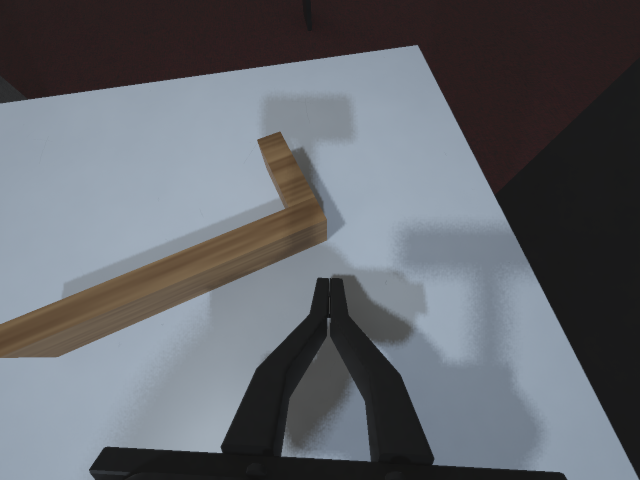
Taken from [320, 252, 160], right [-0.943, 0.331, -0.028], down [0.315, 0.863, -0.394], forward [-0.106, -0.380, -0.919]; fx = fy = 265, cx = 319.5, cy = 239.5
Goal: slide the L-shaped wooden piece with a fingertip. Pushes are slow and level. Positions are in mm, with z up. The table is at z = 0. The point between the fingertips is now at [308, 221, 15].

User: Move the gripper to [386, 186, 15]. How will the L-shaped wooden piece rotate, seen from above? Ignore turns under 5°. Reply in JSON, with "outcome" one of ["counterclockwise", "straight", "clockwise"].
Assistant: {"outcome": "clockwise"}

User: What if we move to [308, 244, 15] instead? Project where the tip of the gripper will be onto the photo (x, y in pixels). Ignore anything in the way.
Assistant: [344, 328]

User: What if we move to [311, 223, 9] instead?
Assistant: [326, 296]

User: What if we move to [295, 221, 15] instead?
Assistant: [352, 281]

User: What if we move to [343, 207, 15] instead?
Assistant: [262, 286]
